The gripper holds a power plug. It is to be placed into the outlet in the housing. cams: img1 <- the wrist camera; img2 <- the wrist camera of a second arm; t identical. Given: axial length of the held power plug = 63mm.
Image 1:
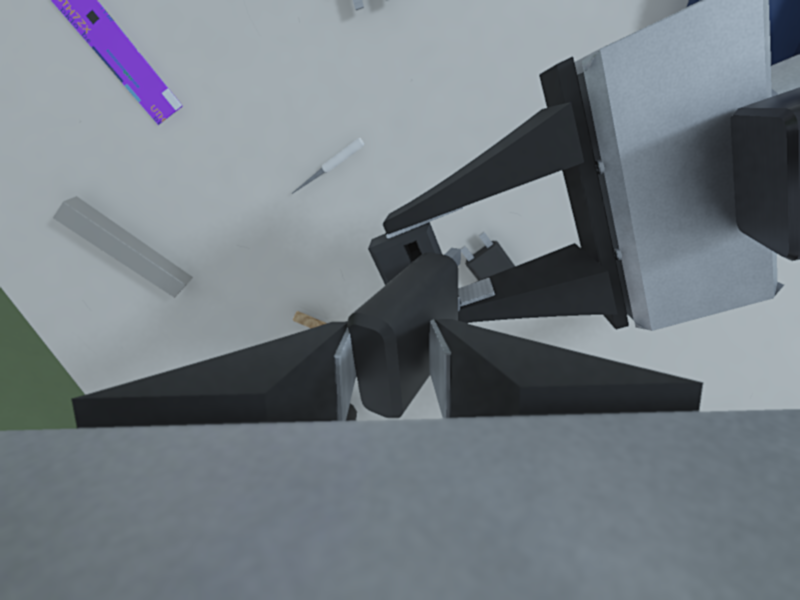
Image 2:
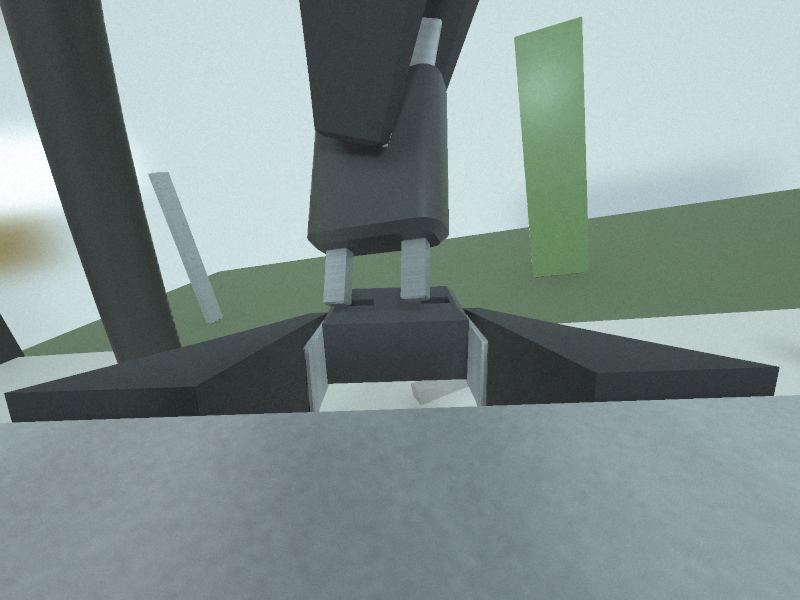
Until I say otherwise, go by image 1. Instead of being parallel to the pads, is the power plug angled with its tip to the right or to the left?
right
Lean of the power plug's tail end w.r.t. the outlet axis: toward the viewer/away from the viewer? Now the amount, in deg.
1° away
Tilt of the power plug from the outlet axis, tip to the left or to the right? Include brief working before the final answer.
Tip at (456, 279)
50 mm back along its center line: (395, 347)
If it were straight, that would be at (478, 337)
The difference has a component of 83.9 px to the left
At about 3.31 px/mm, that's 83.9 / 3.31 = 25.3 mm
Its tail end leans asin(25.3 / 50) = 30° that way, so its tip points to the right
Final answer: right
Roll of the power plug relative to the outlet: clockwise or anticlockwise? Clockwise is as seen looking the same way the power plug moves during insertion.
clockwise
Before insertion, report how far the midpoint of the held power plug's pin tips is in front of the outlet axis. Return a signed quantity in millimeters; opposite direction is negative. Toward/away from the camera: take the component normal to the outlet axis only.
-4.2
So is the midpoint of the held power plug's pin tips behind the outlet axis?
yes
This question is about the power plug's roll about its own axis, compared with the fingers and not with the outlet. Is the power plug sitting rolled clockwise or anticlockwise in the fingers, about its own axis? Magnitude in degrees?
4° anticlockwise
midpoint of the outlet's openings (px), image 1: (423, 274)
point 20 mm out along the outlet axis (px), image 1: (425, 292)
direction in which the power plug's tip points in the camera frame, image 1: [0.50, -0.47, 0.73]
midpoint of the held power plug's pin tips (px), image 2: (374, 302)
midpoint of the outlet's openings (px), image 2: (397, 301)
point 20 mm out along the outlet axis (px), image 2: (395, 232)
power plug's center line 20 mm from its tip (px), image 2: (376, 230)
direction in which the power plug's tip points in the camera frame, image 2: [-0.01, 0.98, -0.22]
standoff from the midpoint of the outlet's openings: 3.8 mm
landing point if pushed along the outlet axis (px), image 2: (375, 316)
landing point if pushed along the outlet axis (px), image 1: (455, 276)
